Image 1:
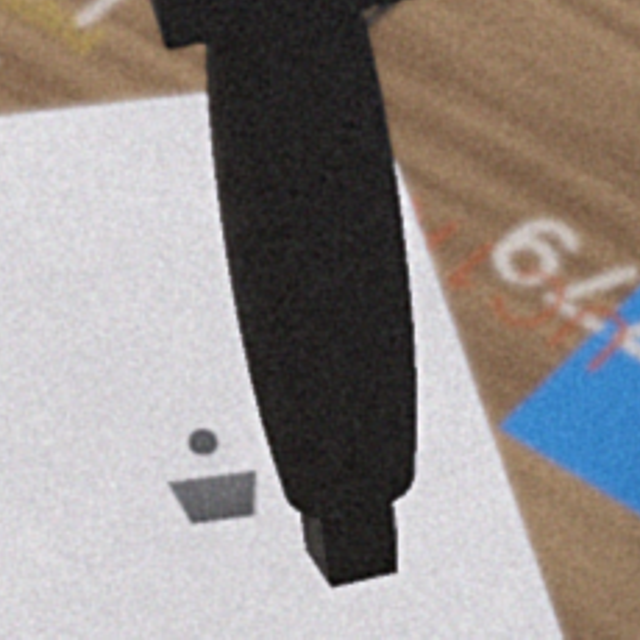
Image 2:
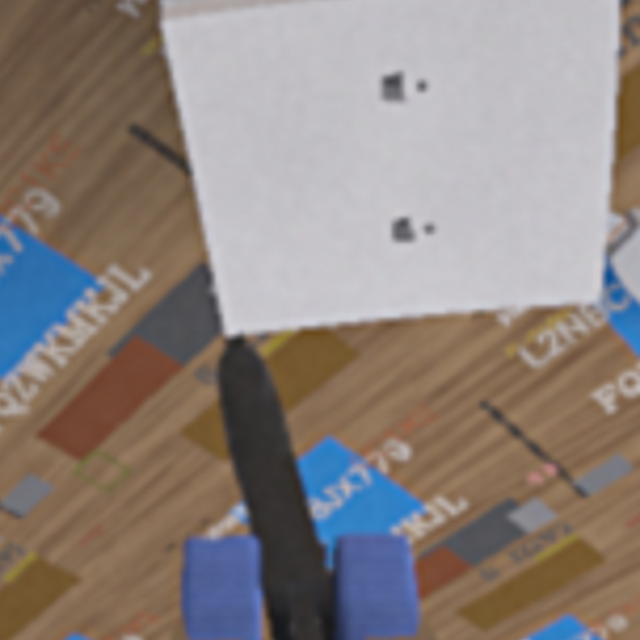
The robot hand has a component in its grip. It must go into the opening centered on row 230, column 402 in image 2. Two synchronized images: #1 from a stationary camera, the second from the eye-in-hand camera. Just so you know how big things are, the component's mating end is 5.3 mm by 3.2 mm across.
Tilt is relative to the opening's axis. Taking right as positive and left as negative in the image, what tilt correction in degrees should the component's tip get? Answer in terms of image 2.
7°
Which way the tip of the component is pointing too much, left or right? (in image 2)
It points too much to the left.
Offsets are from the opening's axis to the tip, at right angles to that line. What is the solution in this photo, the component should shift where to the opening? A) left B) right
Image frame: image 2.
B
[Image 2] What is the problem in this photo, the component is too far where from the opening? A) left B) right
A
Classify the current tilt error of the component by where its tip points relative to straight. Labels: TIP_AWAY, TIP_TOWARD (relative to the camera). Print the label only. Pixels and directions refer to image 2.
TIP_AWAY
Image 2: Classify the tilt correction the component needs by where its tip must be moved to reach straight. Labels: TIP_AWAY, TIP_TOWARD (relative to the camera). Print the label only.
TIP_TOWARD
